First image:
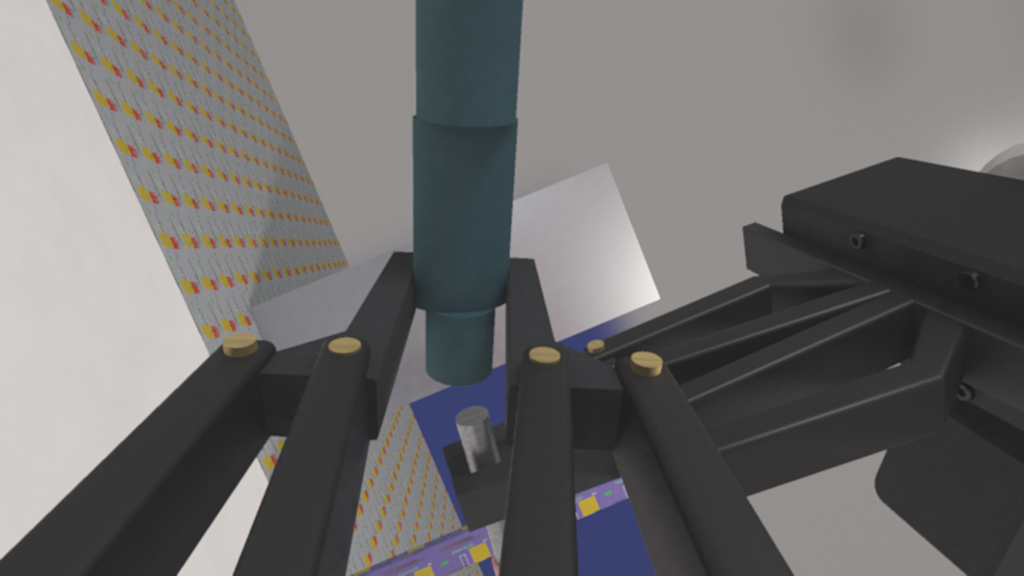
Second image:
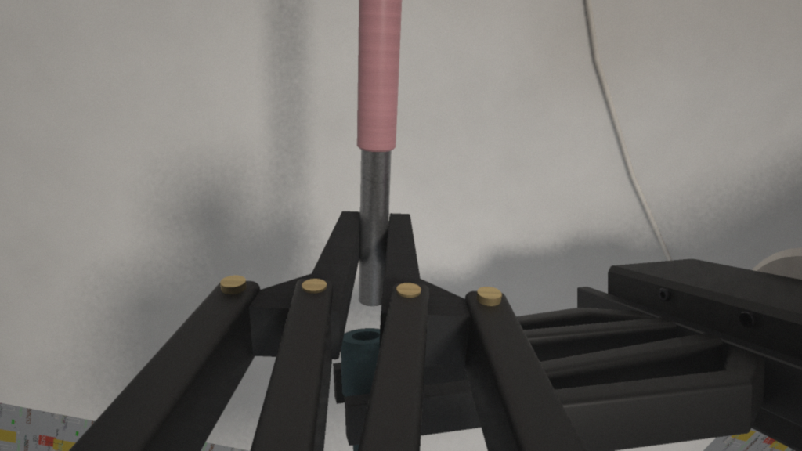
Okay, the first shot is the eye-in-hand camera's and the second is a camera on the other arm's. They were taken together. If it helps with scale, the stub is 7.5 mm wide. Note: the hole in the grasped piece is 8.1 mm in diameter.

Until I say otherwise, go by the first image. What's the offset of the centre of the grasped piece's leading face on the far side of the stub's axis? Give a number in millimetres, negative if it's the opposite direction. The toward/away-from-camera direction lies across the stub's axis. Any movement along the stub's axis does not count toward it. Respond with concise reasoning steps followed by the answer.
The first image: leading end at (459, 368), stub at (471, 415)
The second image: leading end at (365, 335), stub at (372, 299)
Let g be the gap along the axis, d the offset away from the first image's camera, and s the offset to the right in the first image
s ≈ 0.0 mm
In the first image it looks 10.5 mm out along the axis: 0.84 g + 0.55 d = 10.5
In the second image it looks -1.5 mm across the axis (right is positive): -1.0 d + 0.01 s = -1.5
Solving: g = 11.5 mm, d = 1.5 mm
Final answer: 1.5
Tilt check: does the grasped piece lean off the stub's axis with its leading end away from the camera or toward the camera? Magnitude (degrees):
away, 4°
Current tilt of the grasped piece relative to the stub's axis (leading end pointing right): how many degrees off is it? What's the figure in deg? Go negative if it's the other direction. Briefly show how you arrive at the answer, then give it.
Leading end at (459, 368)
50 mm back along its center line: (465, 137)
If it were straight, that would be at (396, 142)
The difference has a component of 67.3 px right
At about 5.36 px/mm, that's 67.3 / 5.36 = 12.6 mm
Its rear end leans asin(12.6 / 50) = 15° that way, so its leading end points left
Final answer: -15
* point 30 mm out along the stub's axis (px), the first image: (438, 295)
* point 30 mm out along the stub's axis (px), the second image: (369, 389)
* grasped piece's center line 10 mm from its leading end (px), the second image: (367, 369)
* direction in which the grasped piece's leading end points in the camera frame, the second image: [-0.03, -0.99, -0.11]
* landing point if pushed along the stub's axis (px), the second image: (366, 299)
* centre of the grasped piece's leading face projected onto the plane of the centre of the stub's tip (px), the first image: (471, 412)
